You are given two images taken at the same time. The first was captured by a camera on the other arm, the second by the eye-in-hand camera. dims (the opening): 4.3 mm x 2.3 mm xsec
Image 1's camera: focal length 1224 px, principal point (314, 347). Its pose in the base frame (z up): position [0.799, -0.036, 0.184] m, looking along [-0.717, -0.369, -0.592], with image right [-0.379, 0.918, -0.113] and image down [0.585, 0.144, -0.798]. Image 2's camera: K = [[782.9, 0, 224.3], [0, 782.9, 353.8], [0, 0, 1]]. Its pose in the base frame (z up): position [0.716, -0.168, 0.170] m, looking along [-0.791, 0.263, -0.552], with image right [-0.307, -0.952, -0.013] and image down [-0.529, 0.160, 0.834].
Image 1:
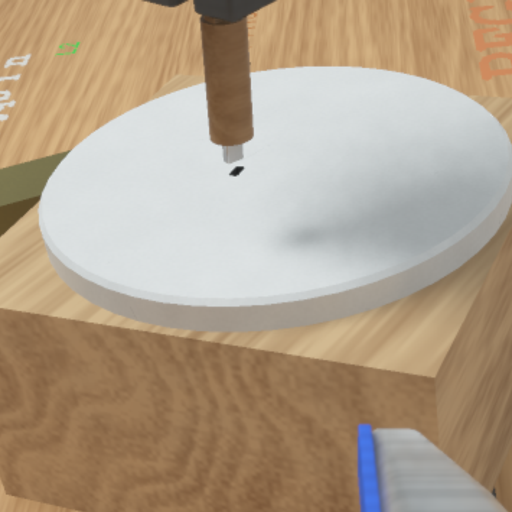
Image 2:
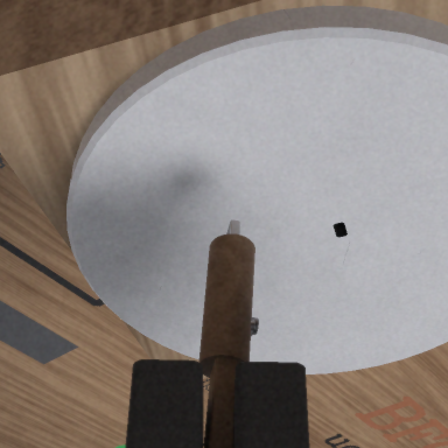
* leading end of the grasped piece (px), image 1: (233, 159)
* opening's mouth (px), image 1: (236, 171)
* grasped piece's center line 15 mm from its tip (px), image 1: (228, 83)
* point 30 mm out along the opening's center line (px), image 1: (214, 37)
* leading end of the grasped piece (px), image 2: (233, 226)
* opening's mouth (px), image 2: (340, 229)
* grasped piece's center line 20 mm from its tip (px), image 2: (226, 327)
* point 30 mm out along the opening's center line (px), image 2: (351, 353)
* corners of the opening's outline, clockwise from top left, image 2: (332, 224), (344, 221), (348, 235), (336, 237)
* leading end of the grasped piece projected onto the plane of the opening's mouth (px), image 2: (234, 153)
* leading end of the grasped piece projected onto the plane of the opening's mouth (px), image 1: (247, 241)
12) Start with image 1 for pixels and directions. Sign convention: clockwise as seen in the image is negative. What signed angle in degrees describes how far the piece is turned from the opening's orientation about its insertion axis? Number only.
-28
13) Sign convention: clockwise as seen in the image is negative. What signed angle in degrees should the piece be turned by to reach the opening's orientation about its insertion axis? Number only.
28
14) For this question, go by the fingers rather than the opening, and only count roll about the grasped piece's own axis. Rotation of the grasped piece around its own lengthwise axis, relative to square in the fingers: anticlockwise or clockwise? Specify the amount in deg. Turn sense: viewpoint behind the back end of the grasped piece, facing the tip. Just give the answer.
9° clockwise
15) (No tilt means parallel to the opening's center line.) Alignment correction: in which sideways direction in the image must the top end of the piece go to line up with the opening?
Left
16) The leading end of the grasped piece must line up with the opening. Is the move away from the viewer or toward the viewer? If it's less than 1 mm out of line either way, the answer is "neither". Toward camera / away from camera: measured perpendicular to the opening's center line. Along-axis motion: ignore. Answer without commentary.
away
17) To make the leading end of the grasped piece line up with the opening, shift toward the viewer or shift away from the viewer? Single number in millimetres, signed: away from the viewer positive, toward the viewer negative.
29
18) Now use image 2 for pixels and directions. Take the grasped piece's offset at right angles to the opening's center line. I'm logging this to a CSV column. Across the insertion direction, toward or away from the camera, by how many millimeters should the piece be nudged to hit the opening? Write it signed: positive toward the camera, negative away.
-22
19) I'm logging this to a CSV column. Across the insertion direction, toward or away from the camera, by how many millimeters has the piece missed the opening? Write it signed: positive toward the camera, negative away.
22
